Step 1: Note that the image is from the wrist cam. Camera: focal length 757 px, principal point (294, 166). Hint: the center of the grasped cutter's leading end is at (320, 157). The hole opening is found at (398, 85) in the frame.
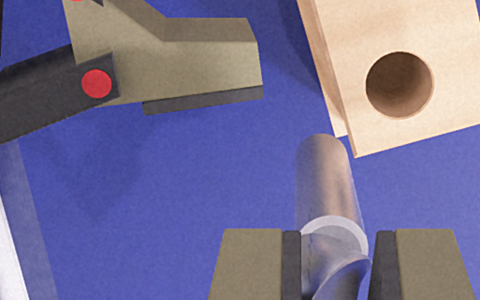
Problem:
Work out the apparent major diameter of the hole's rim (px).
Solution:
68 px

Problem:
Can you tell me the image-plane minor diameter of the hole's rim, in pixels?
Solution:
65 px

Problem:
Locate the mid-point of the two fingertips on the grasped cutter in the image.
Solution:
(334, 280)

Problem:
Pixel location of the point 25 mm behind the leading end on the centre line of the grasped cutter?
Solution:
(325, 196)

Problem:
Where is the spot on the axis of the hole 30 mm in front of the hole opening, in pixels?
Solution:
(421, 119)

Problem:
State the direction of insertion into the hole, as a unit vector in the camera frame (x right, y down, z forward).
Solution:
[0.00, -0.30, 0.95]

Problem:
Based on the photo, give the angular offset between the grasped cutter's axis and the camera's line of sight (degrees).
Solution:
16.8°

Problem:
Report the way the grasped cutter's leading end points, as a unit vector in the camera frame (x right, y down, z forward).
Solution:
[0.00, -0.30, 0.95]

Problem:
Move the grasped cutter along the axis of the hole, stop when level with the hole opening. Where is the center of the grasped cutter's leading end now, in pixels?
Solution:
(320, 154)

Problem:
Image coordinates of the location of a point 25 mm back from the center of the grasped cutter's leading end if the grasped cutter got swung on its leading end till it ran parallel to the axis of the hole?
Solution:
(325, 196)

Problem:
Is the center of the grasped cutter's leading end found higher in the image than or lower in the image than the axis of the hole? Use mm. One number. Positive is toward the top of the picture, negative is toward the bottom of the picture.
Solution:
-15.2

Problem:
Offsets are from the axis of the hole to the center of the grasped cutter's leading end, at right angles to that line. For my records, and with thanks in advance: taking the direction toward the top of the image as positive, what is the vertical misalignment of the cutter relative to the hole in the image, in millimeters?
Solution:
-15.2 mm
